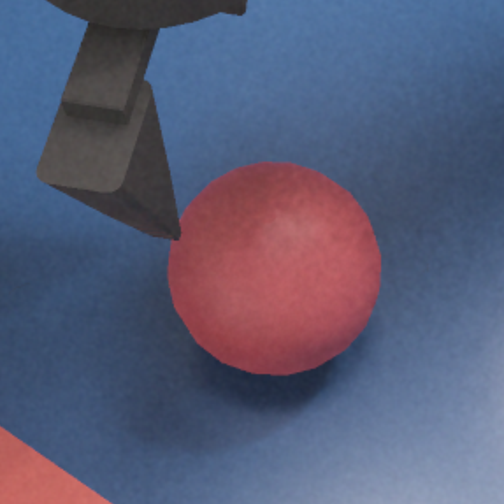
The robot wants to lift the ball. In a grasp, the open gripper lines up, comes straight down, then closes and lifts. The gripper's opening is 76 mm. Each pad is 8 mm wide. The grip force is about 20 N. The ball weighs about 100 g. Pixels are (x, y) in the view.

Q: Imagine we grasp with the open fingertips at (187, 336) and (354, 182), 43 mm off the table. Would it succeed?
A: Yes
